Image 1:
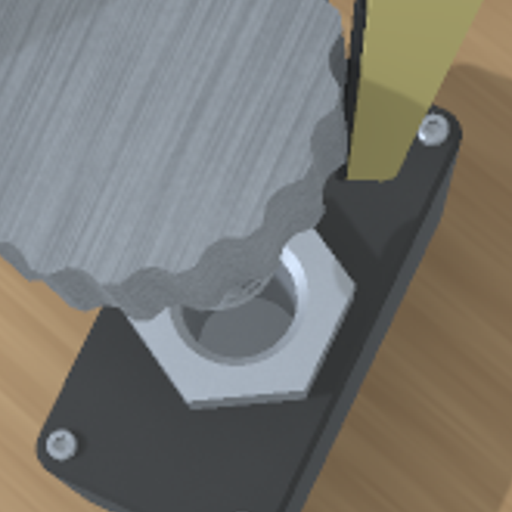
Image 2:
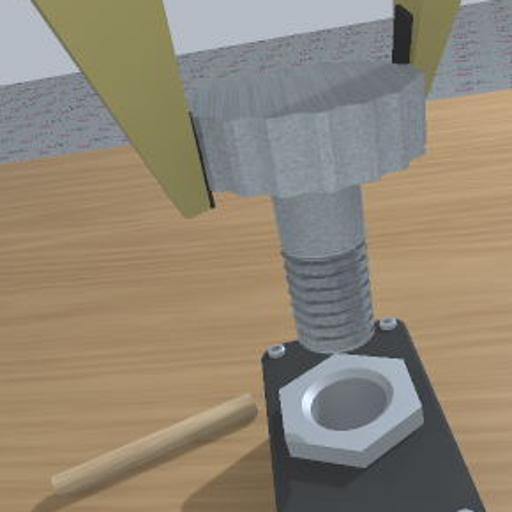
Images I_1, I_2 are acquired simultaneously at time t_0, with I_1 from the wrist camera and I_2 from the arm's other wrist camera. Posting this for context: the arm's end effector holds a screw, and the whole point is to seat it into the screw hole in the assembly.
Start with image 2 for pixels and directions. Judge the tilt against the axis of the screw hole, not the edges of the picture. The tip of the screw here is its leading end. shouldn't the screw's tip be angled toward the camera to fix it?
no
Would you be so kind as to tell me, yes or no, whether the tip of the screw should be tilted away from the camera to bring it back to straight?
Yes
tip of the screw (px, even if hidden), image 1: [219, 253]
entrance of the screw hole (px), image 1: [237, 297]
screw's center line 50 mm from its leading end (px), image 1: [139, 99]
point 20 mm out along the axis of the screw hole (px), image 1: [228, 254]
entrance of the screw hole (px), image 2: [347, 397]
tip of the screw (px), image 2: [336, 333]
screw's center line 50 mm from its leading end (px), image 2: [306, 122]
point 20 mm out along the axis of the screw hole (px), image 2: [332, 338]
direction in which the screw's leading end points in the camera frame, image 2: [0.11, 0.80, 0.59]
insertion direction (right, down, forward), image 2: [0.17, 0.75, 0.64]
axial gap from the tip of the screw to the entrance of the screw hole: 20.8 mm
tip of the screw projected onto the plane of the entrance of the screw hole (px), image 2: [351, 395]
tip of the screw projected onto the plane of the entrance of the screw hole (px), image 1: [230, 297]
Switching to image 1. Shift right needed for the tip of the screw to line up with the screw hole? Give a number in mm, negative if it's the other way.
1.2
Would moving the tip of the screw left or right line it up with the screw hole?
right
